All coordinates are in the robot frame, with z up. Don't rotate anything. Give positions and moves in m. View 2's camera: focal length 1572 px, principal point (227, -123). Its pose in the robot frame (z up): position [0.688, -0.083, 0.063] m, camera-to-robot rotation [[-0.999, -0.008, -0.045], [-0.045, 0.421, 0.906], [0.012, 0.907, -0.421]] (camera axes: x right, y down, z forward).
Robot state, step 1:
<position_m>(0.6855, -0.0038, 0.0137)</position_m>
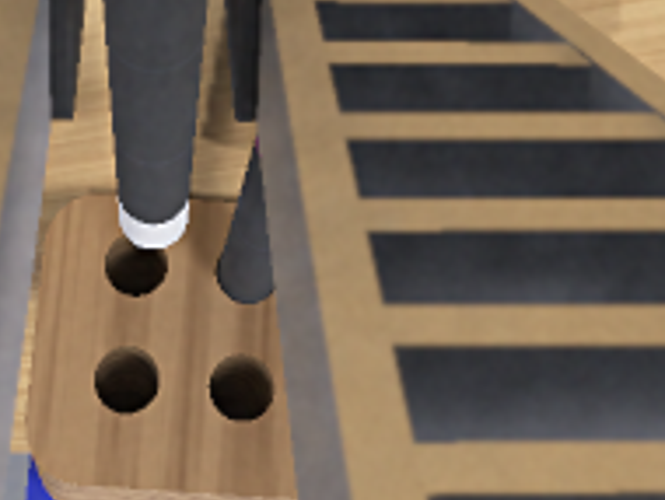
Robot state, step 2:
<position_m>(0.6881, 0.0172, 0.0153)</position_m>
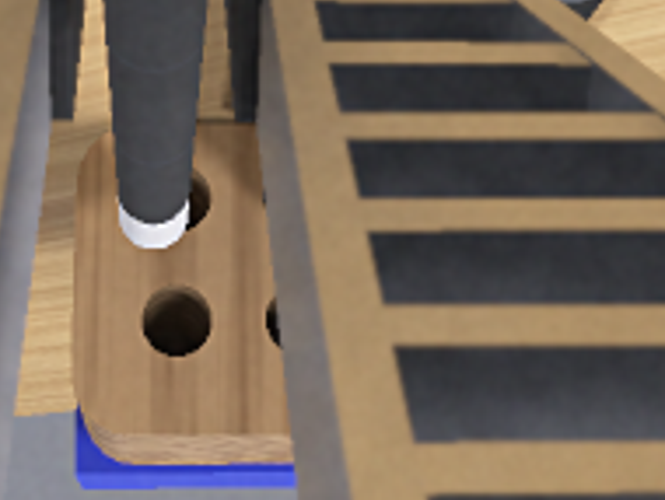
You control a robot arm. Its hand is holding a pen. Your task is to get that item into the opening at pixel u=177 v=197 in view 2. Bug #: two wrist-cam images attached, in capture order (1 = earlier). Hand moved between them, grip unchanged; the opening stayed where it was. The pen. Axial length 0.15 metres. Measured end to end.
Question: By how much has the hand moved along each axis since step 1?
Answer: (0.0026, 0.0210, 0.0016)
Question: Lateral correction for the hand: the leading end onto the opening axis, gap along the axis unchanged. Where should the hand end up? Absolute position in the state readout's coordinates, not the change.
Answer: (0.6848, 0.0172, 0.0097)
